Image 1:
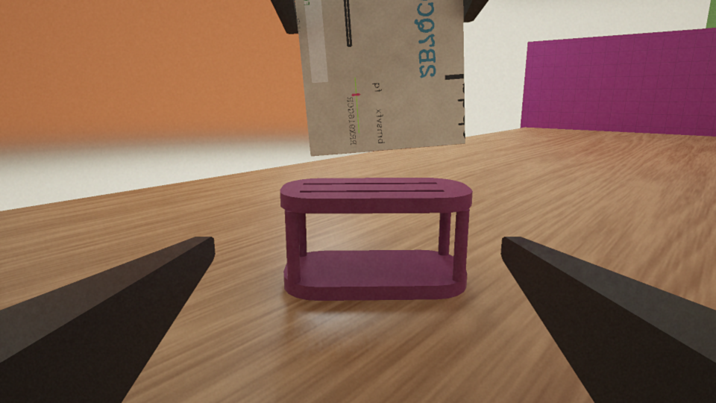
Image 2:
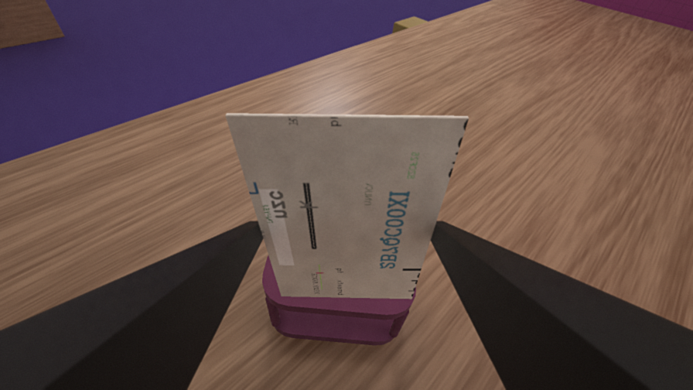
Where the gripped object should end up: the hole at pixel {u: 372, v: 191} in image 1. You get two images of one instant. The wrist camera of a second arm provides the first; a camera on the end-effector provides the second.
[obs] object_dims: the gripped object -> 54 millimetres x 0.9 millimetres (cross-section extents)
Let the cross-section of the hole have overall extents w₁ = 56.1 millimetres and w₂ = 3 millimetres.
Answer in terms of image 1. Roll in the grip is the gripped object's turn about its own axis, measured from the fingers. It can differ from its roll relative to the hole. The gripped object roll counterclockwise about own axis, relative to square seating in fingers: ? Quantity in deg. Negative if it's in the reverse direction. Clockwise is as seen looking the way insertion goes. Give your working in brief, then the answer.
Across its leading end, its midline runs from (314, 156) to (461, 144)
Square in the fingers, that would run from (314, 156) to (460, 144)
So it's rolled about 1° clockwise
Answer: -1
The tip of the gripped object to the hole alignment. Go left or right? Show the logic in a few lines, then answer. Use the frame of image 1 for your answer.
Leading end at (388, 150), hole at (372, 191)
Gap along the axis ≈ 17.6 mm
Pushed straight in, it lands at (387, 199)
Its miss has a component of 15.6 px right
Scale that way ≈ 2.69 px/mm
Offset = 15.6 / 2.69 = 5.8 mm
Answer: Left
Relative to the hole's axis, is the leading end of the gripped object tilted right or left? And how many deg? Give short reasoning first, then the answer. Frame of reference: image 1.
Leading end at (388, 150)
30 mm back along its center line: (383, 59)
If it were straight, that would be at (389, 59)
The difference has a component of 6.6 px left
At about 3.03 px/mm, that's 6.6 / 3.03 = 2.2 mm
Its top leans asin(2.2 / 30) = 4° that way, so its leading end points right
Answer: Right, 4°
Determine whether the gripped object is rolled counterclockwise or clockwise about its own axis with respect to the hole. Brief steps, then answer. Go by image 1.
Across its leading end, its midline runs from (314, 156) to (461, 144)
Matched to the hole, that would run from (314, 155) to (461, 144)
So it's rolled about 2° counterclockwise
Answer: Counterclockwise
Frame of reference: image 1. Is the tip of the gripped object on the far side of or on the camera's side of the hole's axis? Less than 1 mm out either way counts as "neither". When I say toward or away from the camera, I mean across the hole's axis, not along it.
Camera's side
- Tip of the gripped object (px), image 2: (346, 296)
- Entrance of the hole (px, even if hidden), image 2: (335, 286)
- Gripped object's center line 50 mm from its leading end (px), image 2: (346, 219)
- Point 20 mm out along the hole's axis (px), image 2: (337, 264)
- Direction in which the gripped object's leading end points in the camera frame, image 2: [0.00, 0.70, 0.72]
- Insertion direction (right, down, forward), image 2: [-0.07, 0.69, 0.72]
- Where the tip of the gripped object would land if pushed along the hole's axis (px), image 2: (343, 314)
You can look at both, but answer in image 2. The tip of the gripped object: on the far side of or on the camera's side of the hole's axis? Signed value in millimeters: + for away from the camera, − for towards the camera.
-13.3
